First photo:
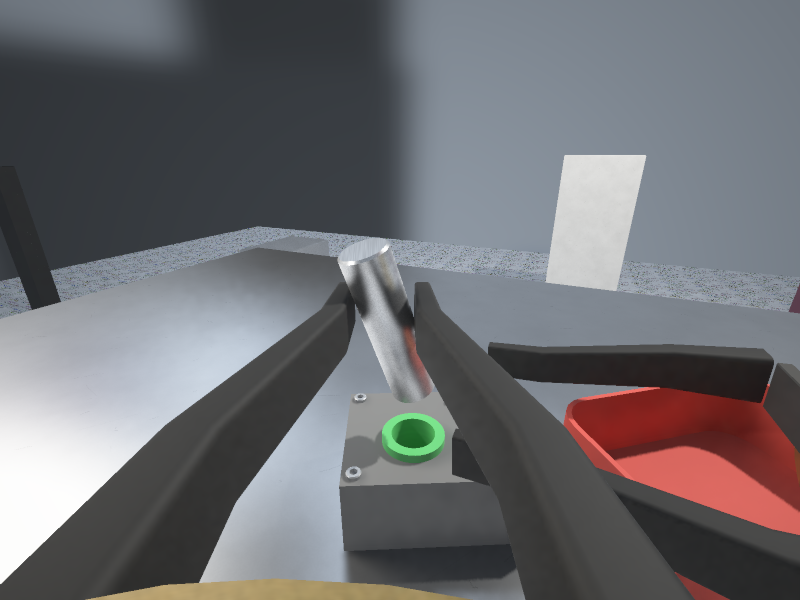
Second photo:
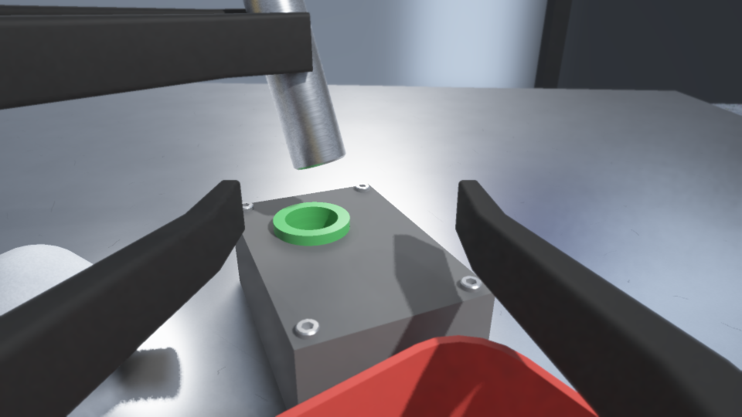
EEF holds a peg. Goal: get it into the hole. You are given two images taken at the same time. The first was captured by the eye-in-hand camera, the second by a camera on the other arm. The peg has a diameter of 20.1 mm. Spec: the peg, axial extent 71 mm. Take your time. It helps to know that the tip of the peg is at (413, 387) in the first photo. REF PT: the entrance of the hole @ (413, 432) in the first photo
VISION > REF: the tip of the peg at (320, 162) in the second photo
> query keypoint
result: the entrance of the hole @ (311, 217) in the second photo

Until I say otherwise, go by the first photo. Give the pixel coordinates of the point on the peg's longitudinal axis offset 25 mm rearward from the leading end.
(398, 345)
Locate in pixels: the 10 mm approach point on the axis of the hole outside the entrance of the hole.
(413, 415)
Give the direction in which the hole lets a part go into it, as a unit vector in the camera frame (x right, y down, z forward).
[0.00, 0.93, 0.36]
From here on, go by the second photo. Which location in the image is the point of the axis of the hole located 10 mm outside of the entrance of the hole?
(310, 193)
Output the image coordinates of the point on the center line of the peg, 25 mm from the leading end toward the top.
(301, 95)
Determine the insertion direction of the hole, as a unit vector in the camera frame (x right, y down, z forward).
[-0.01, 0.90, 0.43]
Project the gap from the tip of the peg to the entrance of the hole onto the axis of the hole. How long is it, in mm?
22 mm
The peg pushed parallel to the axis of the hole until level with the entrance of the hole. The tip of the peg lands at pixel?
(322, 216)
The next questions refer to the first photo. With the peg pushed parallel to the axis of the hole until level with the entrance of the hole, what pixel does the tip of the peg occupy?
(413, 426)
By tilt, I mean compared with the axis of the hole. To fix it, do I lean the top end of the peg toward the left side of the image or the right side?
Right side
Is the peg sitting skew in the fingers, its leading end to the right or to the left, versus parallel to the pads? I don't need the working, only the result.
Right
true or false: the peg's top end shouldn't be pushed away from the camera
false
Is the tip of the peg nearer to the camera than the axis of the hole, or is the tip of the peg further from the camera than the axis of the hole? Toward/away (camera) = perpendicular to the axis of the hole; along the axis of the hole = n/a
Further
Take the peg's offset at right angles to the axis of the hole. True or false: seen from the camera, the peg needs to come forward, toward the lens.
True
